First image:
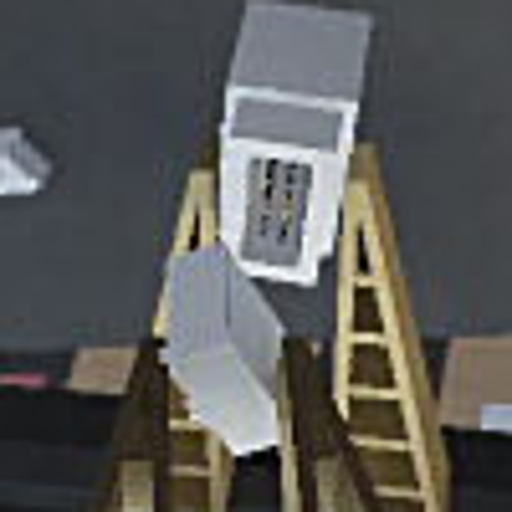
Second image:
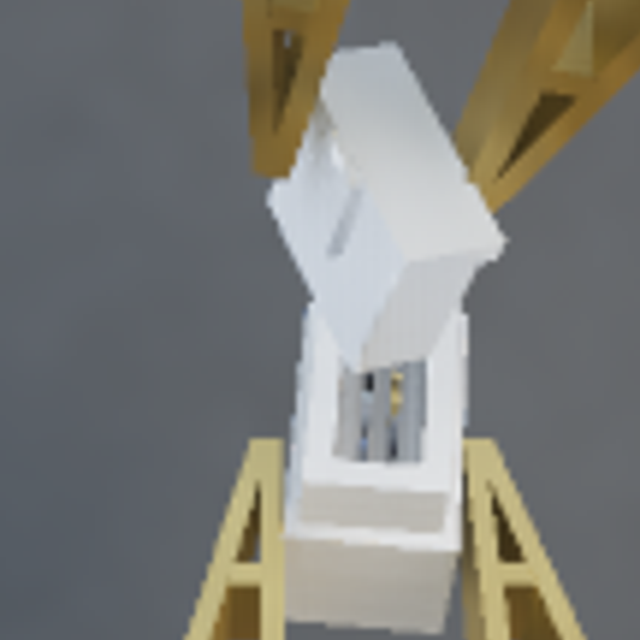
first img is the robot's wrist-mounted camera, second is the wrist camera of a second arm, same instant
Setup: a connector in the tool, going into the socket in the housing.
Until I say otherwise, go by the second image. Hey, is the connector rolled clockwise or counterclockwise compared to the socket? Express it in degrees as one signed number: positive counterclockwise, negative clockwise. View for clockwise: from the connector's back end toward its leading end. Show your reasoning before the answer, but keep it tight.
Across its leading end, its midline runs from (306, 285) to (389, 268)
Matched to the socket, that would run from (303, 267) to (393, 286)
So it's rolled about 28° counterclockwise
Answer: 28
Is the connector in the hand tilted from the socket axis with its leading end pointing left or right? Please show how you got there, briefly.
Leading end at (348, 277)
10 mm back along its center line: (380, 196)
If it were straight, that would be at (353, 193)
The difference has a component of 27.7 px right
At about 13.32 px/mm, that's 27.7 / 13.32 = 2.1 mm
Its back end leans asin(2.1 / 10) = 12° that way, so its leading end points left
Answer: left
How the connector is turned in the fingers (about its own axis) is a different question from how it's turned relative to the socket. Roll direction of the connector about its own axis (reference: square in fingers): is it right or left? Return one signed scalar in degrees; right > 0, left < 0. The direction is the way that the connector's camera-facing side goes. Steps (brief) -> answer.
Across its leading end, its midline runs from (306, 285) to (389, 268)
Square in the fingers, that would run from (303, 267) to (393, 286)
So it's rolled about 28° right
Answer: 28
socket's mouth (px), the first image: (274, 214)
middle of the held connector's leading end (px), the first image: (226, 295)
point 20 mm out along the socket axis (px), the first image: (249, 339)
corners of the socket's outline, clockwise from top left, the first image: (248, 154), (314, 164), (298, 269), (237, 260)
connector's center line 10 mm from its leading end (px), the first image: (230, 363)
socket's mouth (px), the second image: (383, 375)
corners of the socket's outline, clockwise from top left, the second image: (347, 290), (432, 297), (422, 467), (331, 459)
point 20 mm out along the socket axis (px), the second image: (399, 226)
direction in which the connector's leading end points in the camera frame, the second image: [-0.20, 0.50, 0.84]
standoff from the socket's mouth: 13.8 mm
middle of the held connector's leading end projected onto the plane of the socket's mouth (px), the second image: (342, 375)
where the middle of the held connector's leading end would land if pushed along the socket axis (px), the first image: (244, 212)
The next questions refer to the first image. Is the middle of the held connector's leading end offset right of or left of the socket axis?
left
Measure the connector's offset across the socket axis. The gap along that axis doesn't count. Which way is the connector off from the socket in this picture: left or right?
left
